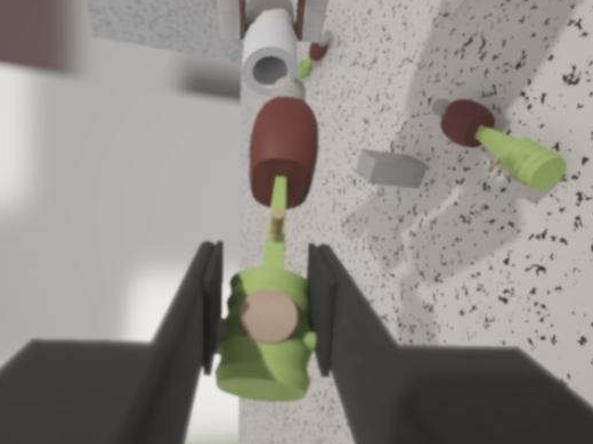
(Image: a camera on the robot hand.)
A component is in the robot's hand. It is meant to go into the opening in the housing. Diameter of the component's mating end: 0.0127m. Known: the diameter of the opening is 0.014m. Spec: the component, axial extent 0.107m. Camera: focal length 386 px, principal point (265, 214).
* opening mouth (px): (270, 72)
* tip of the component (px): (289, 90)
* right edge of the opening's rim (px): (288, 71)
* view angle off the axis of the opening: 34 deg
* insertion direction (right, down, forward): [0.00, -0.81, 0.58]
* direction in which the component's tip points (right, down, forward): [0.09, -0.79, 0.60]
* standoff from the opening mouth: 1.07 cm
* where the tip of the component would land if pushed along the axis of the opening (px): (288, 73)
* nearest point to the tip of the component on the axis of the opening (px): (270, 89)
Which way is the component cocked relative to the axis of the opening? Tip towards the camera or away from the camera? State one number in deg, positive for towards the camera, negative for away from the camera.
-2
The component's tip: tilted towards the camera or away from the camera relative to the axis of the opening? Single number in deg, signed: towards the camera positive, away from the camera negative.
-2
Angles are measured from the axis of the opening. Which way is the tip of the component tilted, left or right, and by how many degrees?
Right, 5 degrees
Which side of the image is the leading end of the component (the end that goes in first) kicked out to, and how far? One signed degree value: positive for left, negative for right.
-5°
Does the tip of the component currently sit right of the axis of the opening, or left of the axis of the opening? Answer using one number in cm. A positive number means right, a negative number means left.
0.70
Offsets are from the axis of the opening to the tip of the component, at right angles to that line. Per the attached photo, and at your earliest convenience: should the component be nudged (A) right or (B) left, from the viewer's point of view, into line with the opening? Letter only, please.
B
